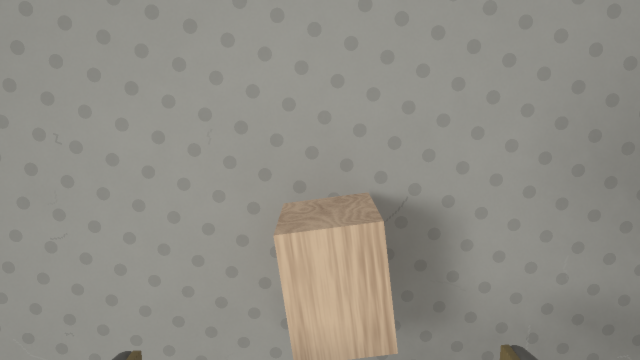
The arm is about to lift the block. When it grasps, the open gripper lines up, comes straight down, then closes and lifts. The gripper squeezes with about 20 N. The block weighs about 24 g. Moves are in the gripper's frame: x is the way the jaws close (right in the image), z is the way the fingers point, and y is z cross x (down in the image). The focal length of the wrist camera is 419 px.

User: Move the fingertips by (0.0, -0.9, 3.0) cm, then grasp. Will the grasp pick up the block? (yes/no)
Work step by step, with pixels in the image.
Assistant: Open fingertips: (179, 275) and (463, 271)
Their height above the table: 1.6 cm
Way in: clear.
The fingers overlap it by 1.9 cm from their tips.
Width at the pads: 2.9 cm
Once gripped, the pads press on it about 5° from head-on.
Weight: about 24 g
Center of mass: (335, 270), 0.3 cm horizontally from the middle of where it's gripped
The pads can hold that.
Answer: yes

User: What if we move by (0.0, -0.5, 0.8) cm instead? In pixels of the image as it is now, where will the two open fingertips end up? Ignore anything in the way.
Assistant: (153, 324) and (489, 318)

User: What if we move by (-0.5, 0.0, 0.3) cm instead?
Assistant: (125, 351) and (474, 346)

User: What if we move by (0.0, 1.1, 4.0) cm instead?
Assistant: (193, 314) and (450, 310)
